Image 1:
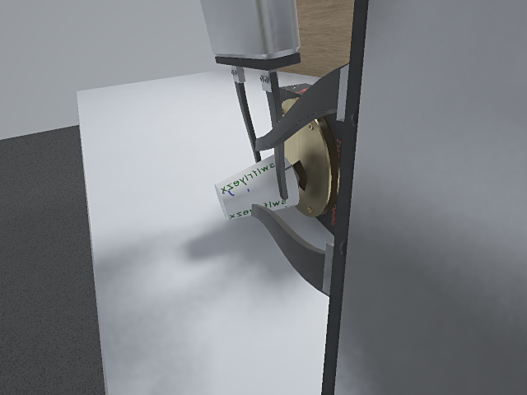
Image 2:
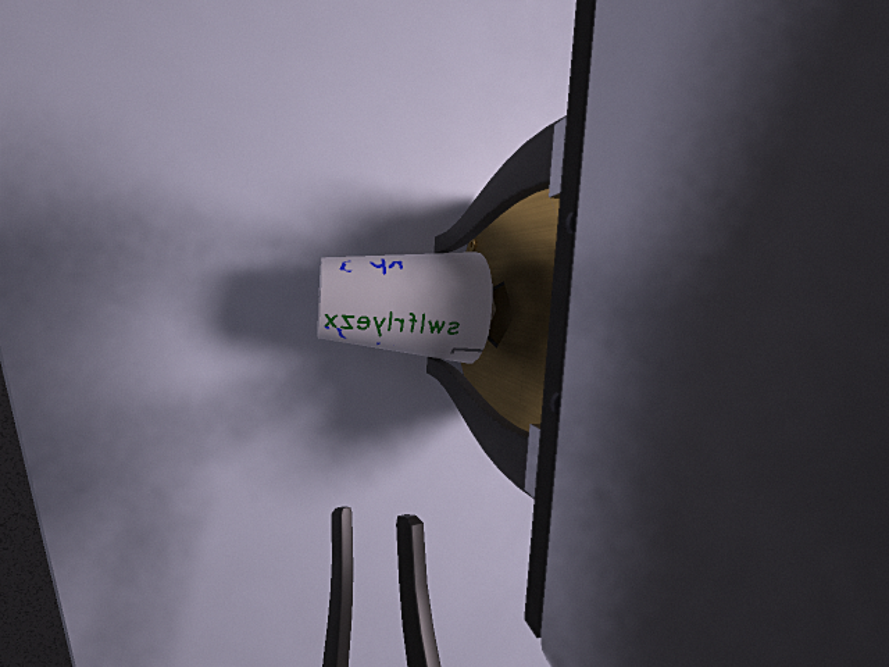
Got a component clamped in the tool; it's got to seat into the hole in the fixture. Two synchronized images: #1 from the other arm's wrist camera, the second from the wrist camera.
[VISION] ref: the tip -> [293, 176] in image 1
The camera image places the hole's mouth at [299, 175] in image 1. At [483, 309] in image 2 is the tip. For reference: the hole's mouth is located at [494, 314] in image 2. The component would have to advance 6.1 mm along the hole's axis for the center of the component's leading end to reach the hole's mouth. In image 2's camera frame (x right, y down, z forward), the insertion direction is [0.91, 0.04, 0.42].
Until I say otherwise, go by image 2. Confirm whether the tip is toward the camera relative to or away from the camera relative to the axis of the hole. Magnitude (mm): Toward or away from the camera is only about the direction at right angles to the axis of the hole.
0.6 mm away
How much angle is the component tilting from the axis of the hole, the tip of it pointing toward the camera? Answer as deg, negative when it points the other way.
6
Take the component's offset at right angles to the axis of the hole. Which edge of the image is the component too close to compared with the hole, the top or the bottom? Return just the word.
top
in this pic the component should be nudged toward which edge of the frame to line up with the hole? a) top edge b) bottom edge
b
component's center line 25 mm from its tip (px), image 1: [271, 184]
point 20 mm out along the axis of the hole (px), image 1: [281, 179]
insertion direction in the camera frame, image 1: [0.93, -0.25, 0.28]
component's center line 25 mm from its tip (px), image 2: [435, 305]
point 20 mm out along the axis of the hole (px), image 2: [458, 311]
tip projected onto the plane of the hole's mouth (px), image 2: [494, 309]
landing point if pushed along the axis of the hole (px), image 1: [299, 175]
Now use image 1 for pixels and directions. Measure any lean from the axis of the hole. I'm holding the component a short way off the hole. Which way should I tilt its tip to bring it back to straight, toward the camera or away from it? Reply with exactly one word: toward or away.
away
